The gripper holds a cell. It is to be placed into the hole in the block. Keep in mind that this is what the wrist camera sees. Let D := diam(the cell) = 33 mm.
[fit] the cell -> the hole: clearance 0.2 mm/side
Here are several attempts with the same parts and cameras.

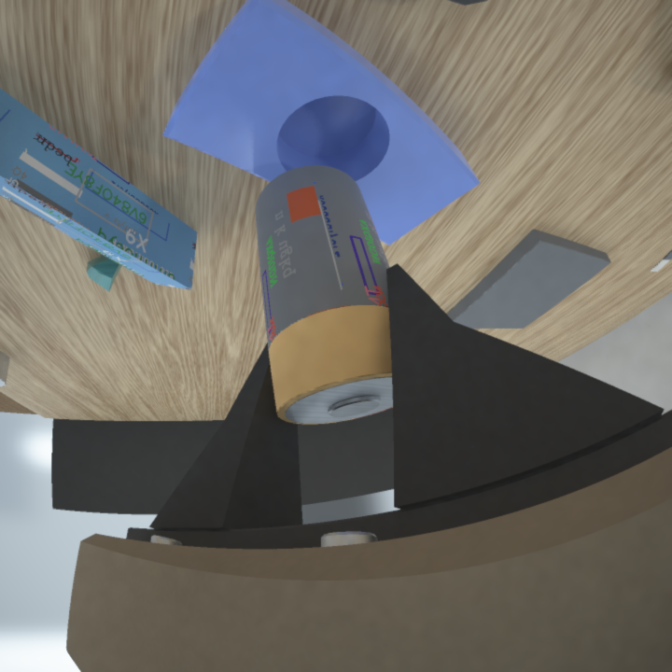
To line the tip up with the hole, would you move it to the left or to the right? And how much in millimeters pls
Right, 11.1 mm
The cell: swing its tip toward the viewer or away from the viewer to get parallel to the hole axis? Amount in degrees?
Toward, 2°
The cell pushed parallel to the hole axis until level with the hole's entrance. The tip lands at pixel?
[306, 188]
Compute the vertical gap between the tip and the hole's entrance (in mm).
9.6 mm

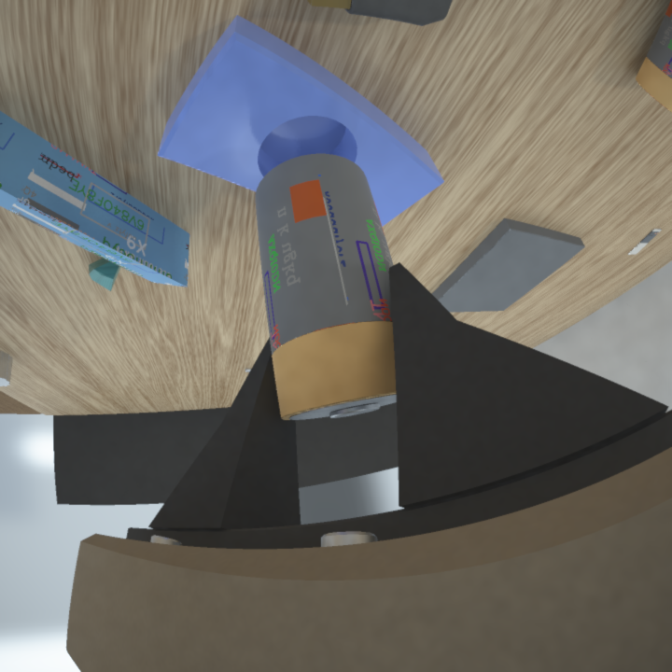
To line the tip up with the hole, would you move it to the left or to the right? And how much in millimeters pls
Right, 1.4 mm
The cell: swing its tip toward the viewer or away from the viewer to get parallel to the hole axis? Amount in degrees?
Away, 5°
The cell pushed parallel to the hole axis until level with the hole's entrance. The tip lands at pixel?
[302, 154]
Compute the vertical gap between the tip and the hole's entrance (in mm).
20.0 mm

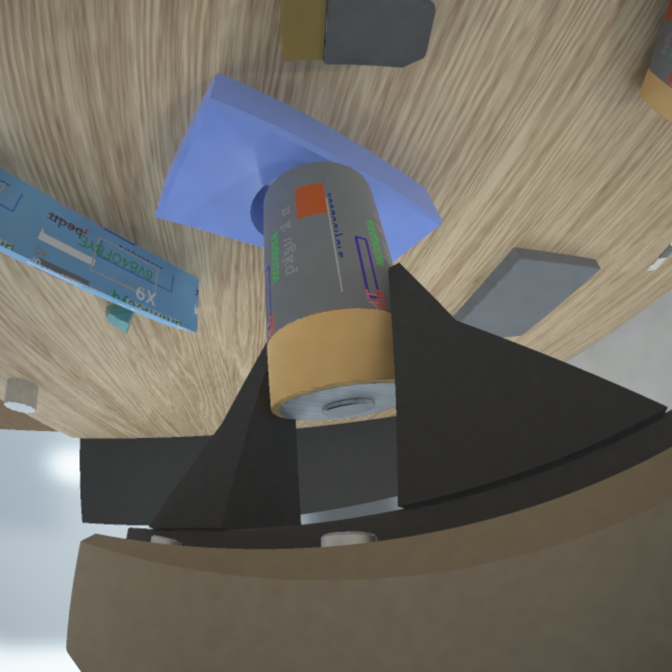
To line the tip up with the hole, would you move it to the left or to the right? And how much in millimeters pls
Left, 6.2 mm
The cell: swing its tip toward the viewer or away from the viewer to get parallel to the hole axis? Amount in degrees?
Away, 1°
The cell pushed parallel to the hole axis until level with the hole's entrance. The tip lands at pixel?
[314, 188]
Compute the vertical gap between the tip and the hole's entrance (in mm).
7.8 mm

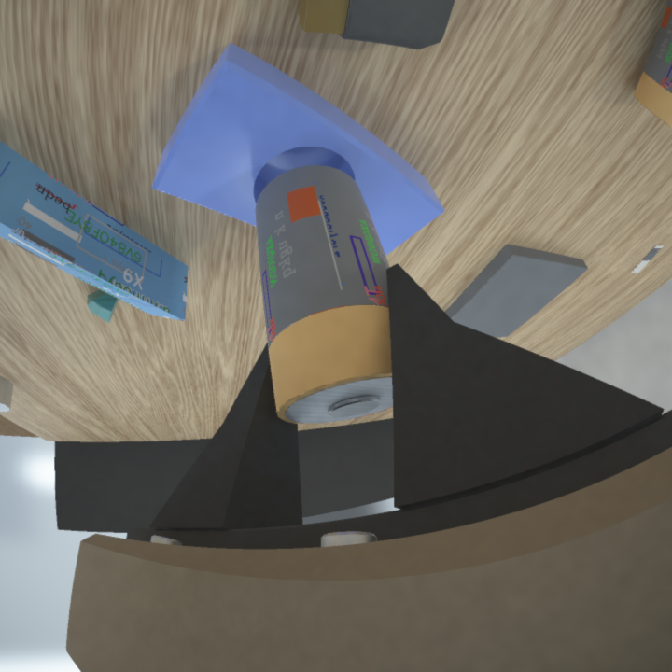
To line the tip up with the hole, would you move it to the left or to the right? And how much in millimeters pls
0.0 mm
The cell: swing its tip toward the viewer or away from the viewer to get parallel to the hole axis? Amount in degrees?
0°
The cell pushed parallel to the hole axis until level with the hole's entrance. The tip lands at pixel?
[304, 189]
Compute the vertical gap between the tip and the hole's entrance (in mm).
9.8 mm

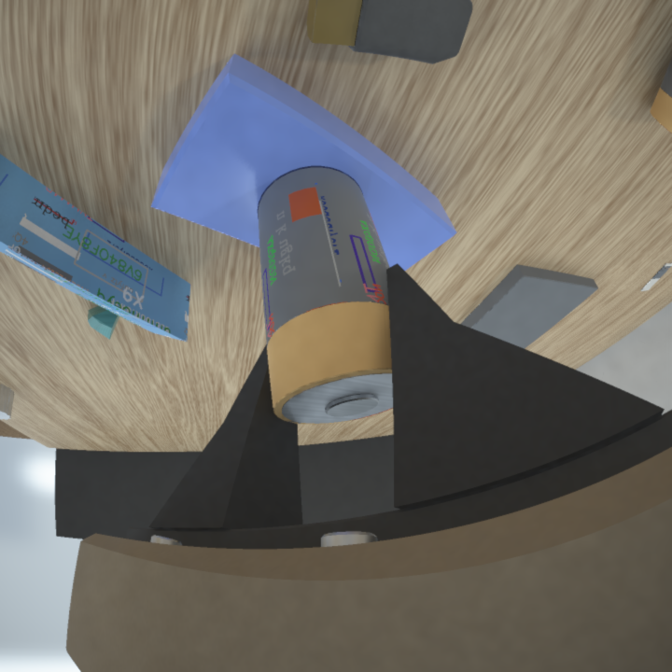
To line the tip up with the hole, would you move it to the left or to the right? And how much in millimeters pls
0.0 mm
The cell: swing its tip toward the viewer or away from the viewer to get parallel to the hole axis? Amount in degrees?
0°
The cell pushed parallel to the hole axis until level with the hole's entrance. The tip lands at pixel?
[311, 210]
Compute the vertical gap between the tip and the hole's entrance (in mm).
0.2 mm

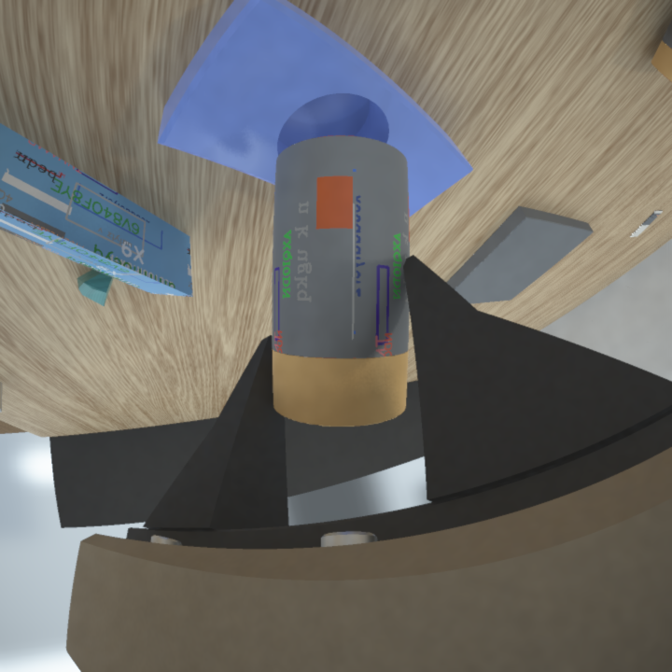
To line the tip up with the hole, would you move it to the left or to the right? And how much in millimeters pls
Right, 0.7 mm
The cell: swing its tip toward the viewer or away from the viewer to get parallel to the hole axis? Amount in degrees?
Away, 22°
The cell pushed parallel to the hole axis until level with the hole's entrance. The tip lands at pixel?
[327, 133]
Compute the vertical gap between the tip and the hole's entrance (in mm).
14.6 mm

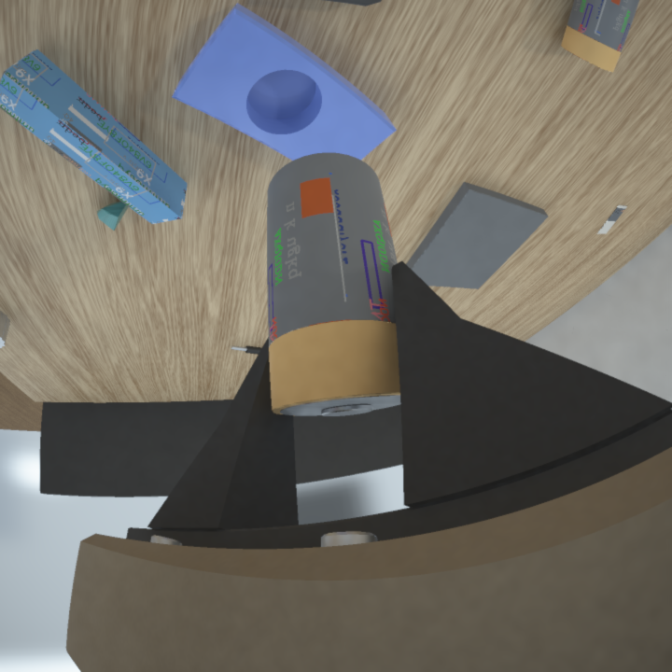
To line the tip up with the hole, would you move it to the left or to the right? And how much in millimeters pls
Left, 5.5 mm
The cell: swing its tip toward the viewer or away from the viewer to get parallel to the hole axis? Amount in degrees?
Away, 8°
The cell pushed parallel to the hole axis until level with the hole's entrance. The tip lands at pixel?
[296, 101]
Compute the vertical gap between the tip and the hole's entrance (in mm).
69.3 mm

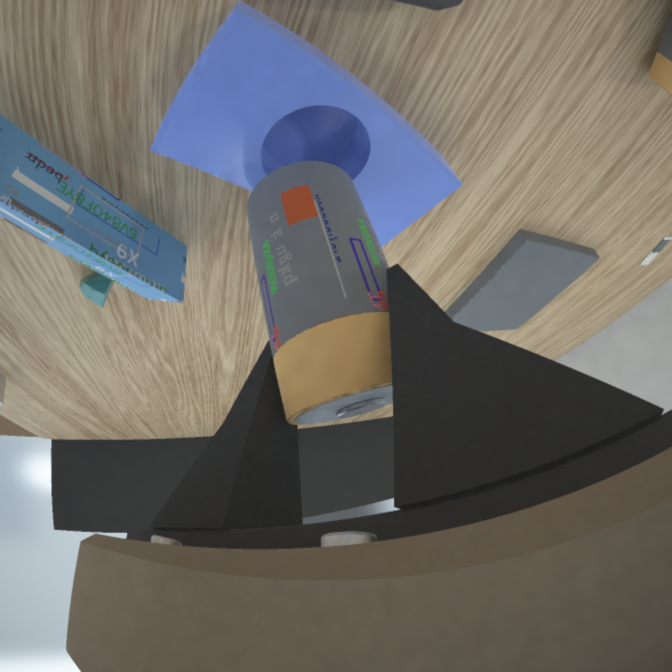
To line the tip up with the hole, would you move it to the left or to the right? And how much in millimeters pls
Right, 7.9 mm
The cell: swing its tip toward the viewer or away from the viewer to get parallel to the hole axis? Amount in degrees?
Away, 5°
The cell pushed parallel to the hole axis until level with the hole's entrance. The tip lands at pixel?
[297, 182]
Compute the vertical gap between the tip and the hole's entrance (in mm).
10.4 mm
